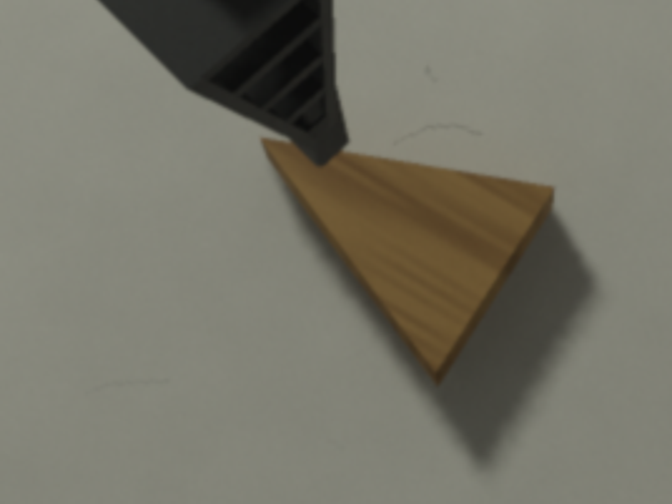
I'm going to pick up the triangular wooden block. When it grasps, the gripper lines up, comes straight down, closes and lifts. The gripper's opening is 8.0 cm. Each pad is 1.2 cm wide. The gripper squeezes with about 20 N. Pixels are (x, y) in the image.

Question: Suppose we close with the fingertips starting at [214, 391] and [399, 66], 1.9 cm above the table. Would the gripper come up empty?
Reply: Yes.
